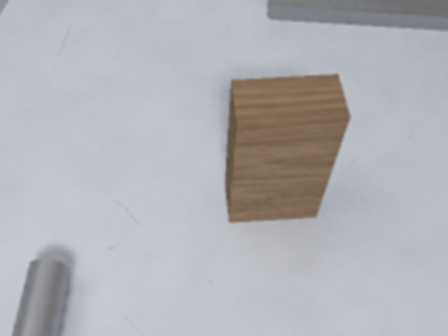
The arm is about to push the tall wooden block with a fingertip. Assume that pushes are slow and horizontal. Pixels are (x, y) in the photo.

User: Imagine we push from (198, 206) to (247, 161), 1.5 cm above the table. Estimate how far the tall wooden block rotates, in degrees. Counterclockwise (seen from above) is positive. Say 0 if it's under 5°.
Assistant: -43
